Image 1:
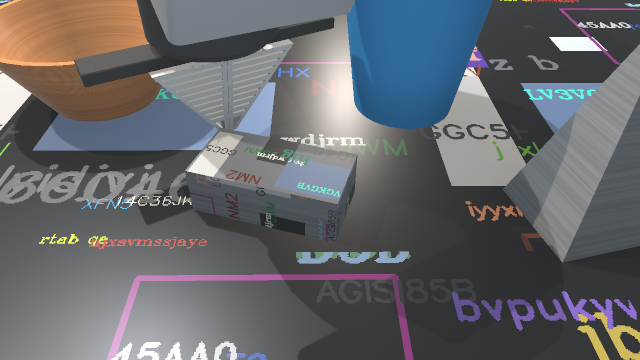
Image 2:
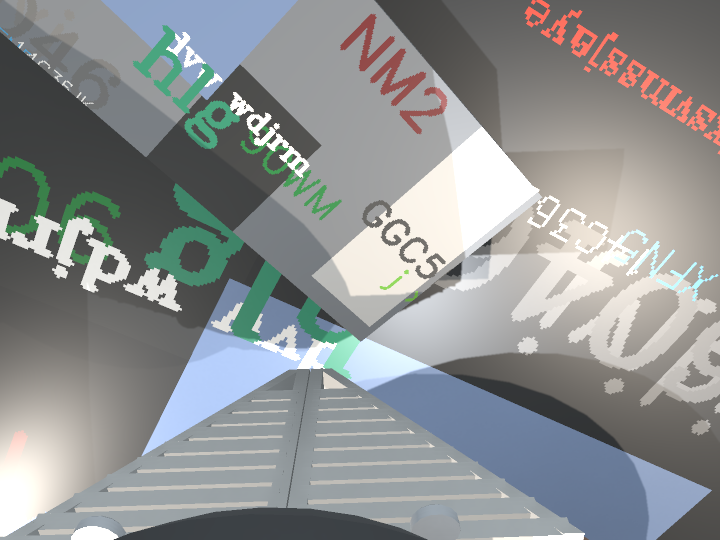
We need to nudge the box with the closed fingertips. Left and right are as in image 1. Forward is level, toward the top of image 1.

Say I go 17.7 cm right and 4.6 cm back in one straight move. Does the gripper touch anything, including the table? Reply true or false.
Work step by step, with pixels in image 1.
Path of the gripper's tip: (227, 128) to (581, 186)
Height above the table: 0.8 cm to 0.8 cm
After 1.5 cm, the body of the gripper hits the cup at (362, 21).
Answer: true
